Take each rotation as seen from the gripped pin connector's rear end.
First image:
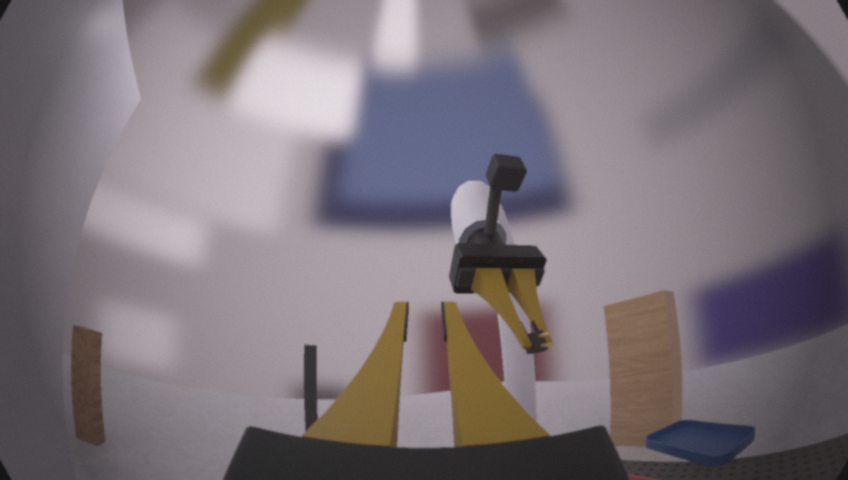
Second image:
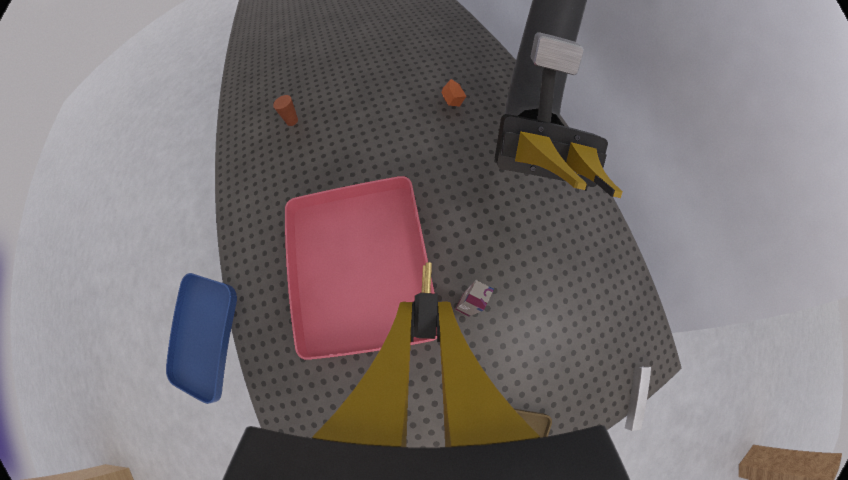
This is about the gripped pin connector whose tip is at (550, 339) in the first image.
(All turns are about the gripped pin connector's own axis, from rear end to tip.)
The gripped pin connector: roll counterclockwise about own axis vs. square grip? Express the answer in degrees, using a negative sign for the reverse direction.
-11
